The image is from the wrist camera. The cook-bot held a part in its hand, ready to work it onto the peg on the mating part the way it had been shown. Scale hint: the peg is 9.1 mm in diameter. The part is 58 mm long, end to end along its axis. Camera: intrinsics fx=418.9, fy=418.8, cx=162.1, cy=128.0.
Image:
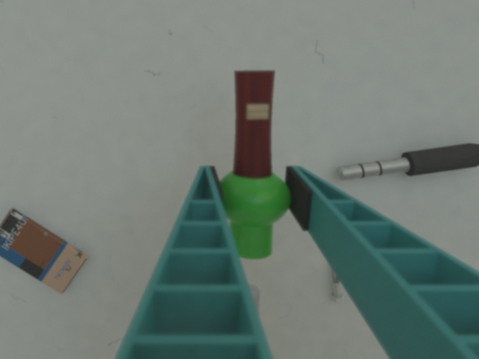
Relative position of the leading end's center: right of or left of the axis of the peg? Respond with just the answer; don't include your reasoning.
right
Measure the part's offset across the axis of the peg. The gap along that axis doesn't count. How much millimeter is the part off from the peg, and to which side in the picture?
0.9 mm to the right
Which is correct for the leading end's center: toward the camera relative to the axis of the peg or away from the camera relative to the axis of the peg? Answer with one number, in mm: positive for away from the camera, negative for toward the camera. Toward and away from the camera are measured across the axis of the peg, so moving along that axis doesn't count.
-4.4
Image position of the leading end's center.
[250, 250]
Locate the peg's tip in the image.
[246, 290]
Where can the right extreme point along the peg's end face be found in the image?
[260, 291]
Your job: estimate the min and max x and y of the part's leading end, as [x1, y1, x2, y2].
[229, 241, 272, 259]
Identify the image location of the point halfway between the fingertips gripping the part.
[249, 183]
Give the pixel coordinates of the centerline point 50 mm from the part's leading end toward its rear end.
[253, 98]
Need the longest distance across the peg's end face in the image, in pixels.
27 px
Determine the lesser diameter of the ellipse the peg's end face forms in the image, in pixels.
14 px
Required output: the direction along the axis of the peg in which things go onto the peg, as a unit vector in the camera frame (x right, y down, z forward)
[0.00, 0.99, 0.15]
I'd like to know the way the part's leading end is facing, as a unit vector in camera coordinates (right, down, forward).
[0.01, 0.99, 0.15]
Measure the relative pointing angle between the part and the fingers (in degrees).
97°
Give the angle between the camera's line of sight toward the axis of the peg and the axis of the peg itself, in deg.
61°
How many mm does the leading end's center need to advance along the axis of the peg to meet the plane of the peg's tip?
16.6 mm
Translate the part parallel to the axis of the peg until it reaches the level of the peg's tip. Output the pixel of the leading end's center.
[249, 297]
